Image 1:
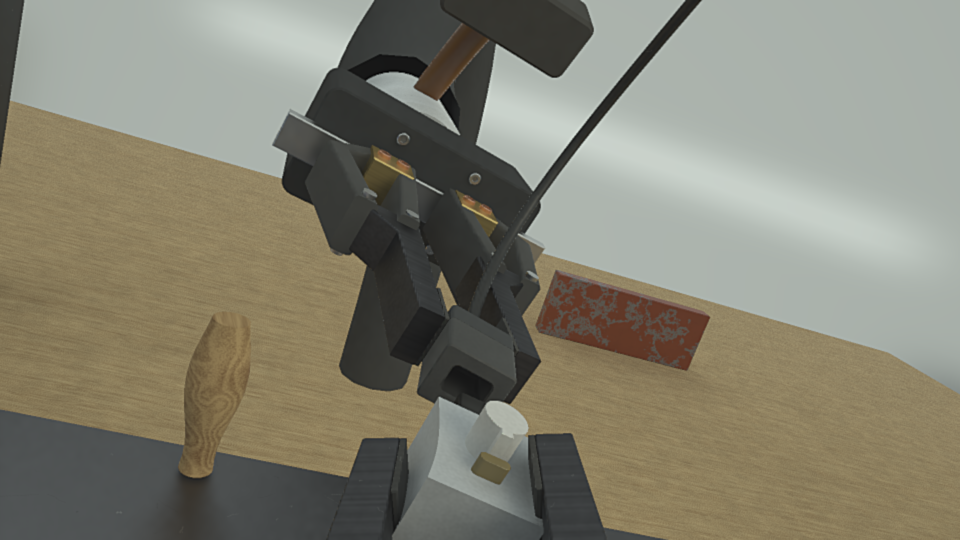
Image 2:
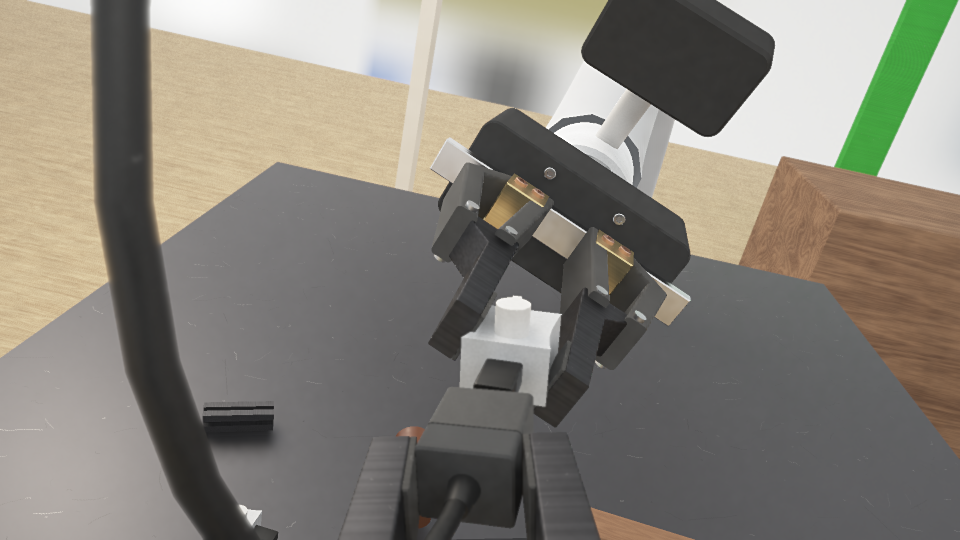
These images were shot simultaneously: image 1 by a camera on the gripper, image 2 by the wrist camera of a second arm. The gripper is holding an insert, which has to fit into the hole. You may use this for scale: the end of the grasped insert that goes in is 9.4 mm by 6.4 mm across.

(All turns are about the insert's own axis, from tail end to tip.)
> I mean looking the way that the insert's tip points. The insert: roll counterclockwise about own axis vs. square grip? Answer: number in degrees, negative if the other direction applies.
-29.0
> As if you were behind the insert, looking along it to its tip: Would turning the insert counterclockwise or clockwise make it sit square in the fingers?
Counterclockwise
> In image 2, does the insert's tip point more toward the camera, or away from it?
Toward
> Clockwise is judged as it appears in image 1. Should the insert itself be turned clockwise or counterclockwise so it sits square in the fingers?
Counterclockwise
